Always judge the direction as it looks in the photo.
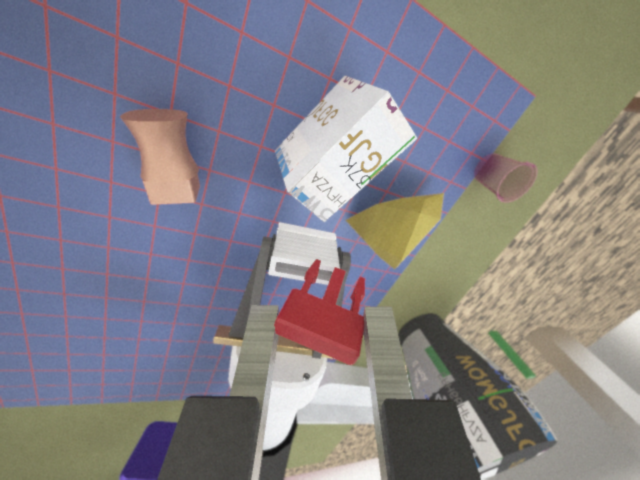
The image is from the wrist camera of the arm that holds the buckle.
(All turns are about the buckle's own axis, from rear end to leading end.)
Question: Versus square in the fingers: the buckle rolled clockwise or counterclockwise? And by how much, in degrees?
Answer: Clockwise, 16°
